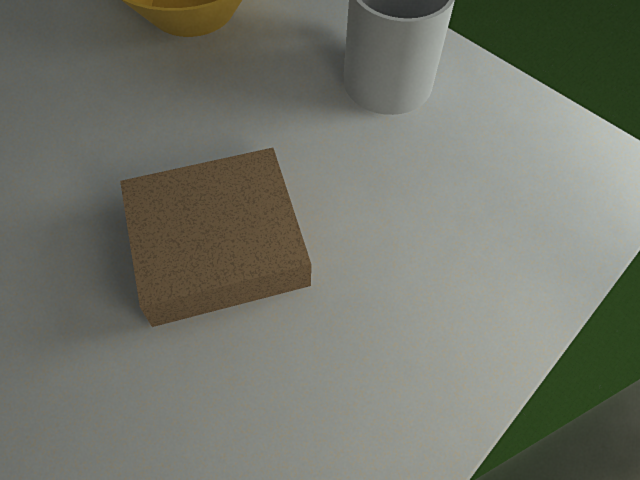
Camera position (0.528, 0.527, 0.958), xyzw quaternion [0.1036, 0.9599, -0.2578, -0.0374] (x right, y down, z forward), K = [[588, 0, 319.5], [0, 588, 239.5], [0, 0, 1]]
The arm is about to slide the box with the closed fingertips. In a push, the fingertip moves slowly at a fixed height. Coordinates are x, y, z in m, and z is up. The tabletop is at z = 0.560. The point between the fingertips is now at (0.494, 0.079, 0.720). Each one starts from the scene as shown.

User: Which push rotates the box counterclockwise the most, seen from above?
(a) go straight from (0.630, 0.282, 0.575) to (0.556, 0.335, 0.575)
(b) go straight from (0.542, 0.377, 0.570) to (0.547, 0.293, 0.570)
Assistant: (a)
